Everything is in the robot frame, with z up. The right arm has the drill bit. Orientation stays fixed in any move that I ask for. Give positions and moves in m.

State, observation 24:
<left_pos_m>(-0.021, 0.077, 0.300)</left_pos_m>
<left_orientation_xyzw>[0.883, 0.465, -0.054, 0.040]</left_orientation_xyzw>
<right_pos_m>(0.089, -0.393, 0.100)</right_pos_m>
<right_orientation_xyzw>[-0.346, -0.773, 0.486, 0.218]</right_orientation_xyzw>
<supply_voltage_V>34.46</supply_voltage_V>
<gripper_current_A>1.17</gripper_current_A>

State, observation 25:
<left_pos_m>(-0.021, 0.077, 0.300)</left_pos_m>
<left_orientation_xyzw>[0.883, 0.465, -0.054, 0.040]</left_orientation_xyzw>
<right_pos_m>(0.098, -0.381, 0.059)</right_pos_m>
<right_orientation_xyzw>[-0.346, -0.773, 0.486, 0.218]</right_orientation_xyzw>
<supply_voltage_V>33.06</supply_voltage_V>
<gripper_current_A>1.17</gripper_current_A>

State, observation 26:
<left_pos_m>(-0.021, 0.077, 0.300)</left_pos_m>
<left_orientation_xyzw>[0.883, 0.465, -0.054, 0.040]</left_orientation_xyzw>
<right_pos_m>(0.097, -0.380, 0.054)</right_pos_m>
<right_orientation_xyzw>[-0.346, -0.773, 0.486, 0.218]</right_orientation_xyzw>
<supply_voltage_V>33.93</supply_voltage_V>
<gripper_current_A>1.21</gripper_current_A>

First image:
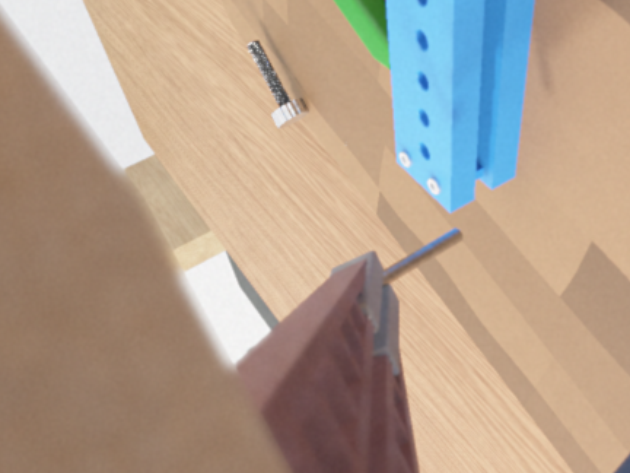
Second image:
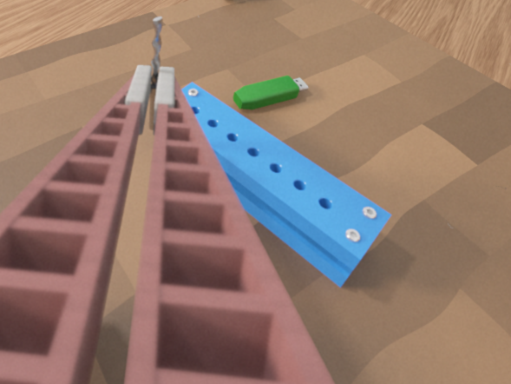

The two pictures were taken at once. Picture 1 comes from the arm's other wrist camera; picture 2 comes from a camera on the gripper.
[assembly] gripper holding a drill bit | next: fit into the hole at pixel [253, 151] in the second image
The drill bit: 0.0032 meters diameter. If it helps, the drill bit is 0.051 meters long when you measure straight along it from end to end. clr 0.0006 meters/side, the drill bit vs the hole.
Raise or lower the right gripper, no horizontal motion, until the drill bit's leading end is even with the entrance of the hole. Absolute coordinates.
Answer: (0.097, -0.380, 0.044)

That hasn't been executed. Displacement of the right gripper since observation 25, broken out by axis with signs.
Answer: (-0.001, 0.001, -0.005)
